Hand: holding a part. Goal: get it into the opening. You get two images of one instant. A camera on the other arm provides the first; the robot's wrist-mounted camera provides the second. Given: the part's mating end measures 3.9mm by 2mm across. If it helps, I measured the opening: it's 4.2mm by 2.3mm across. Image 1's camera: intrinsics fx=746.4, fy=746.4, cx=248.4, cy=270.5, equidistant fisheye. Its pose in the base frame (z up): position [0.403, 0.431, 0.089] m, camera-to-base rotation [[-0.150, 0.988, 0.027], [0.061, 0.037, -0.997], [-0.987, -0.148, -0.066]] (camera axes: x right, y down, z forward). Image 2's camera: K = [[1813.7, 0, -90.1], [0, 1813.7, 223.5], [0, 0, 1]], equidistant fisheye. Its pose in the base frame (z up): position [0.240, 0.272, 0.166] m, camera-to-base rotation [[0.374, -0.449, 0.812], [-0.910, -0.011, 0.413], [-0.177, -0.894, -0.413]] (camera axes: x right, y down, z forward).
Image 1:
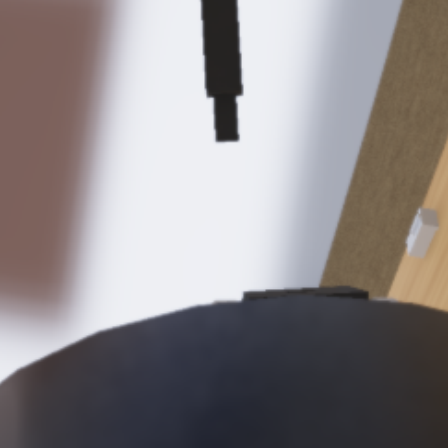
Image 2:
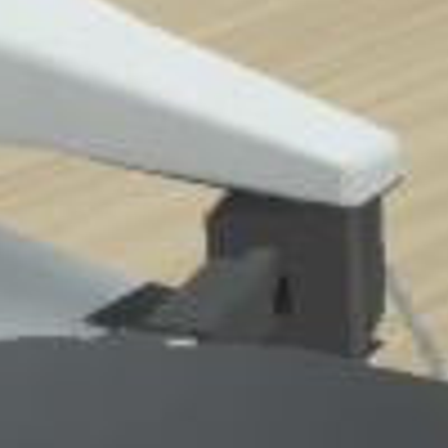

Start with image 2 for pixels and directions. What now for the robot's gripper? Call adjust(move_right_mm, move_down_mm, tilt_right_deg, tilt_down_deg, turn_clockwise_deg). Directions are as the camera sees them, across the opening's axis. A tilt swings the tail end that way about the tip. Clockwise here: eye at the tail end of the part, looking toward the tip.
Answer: adjust(-3.4, 10.8, 2, 1, -3)
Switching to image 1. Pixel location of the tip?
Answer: x=227, y=141
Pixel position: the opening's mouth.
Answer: x=302, y=291
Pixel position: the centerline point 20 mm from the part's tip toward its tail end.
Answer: x=220, y=21
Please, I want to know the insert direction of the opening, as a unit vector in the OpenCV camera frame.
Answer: [0.05, 1.00, 0.04]
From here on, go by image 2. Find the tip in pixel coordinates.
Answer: x=265, y=268
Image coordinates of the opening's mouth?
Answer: x=278, y=294
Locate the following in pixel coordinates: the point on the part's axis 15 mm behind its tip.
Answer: x=220, y=315
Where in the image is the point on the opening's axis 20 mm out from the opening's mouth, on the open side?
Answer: x=234, y=355
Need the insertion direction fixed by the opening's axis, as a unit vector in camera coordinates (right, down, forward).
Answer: [0.40, -0.26, 0.88]
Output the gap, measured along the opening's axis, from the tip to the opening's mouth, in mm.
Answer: 24.4 mm
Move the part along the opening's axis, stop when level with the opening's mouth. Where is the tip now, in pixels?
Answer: x=316, y=202
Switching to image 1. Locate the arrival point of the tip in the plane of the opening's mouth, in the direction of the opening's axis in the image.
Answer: x=234, y=292
